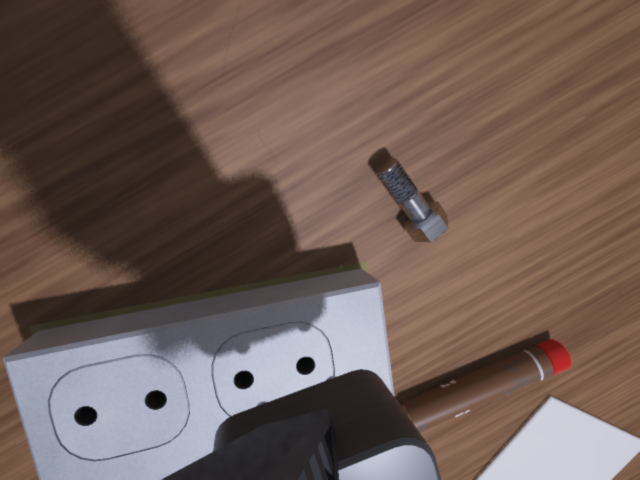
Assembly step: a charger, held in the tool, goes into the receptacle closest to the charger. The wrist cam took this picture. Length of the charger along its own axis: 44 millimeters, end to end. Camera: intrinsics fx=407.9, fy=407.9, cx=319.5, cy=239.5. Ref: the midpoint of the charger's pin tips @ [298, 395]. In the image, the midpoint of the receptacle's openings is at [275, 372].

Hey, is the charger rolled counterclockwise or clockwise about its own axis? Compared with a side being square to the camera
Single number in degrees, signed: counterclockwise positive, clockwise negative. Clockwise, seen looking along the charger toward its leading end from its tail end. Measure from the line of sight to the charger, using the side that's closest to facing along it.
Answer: 3
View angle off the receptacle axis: 26°
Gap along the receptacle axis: 17.5 mm
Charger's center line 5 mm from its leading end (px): [301, 405]

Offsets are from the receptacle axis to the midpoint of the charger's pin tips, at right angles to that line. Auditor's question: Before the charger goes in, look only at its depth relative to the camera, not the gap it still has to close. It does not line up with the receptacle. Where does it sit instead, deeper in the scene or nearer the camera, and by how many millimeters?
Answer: Nearer the camera, 0.8 mm

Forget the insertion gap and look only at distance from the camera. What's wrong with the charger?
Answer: Too close to the camera.
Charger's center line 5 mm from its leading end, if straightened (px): [301, 405]

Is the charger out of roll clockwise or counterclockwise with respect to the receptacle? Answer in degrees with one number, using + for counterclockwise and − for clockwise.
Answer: 8

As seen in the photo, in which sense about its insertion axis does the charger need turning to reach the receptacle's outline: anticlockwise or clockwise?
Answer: clockwise
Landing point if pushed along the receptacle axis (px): [290, 366]
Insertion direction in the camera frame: [-0.19, -0.14, 0.97]
